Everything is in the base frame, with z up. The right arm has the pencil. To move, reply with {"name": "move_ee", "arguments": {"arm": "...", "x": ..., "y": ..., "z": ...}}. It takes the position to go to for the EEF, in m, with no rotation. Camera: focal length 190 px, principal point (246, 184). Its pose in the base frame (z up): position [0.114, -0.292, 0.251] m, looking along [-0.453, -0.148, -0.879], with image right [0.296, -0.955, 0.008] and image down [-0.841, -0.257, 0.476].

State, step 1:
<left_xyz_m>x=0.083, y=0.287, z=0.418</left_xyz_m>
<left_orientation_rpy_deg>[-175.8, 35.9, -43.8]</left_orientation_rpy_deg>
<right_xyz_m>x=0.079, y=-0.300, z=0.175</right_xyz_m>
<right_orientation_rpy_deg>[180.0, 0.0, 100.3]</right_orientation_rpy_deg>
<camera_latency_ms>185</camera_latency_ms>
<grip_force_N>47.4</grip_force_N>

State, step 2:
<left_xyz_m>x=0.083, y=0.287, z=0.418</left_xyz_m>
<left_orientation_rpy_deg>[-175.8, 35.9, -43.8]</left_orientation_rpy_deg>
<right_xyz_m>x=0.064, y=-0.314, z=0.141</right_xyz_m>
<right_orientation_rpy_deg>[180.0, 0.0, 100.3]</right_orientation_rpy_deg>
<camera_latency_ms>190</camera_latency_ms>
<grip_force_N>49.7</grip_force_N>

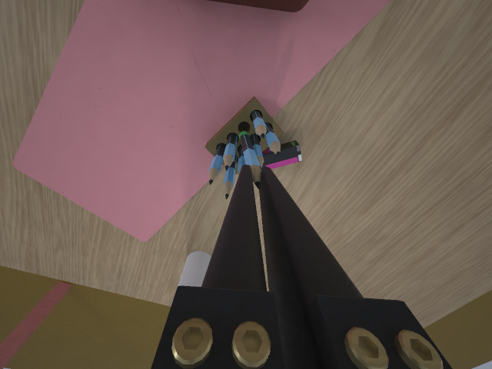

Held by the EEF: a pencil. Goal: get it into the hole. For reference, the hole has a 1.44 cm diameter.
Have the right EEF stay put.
{"name": "move_ee", "arguments": {"arm": "right", "x": 0.064, "y": -0.314, "z": 0.141}}
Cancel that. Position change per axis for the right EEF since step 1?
x=-0.015, y=-0.014, z=-0.034
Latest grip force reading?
49.7 N
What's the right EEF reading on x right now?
0.064
